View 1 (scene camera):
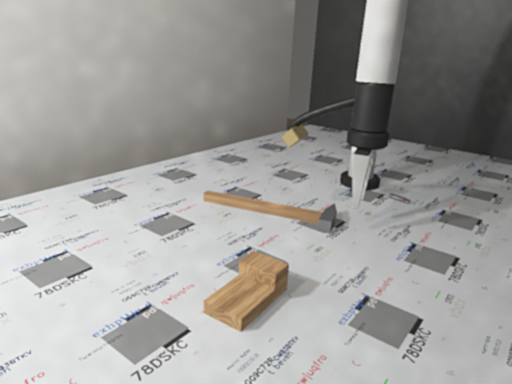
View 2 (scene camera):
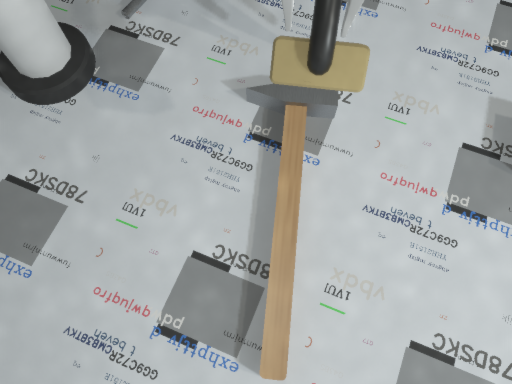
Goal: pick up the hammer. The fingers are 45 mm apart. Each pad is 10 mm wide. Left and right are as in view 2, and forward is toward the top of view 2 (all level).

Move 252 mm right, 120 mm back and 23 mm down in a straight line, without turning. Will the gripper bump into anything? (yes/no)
yes
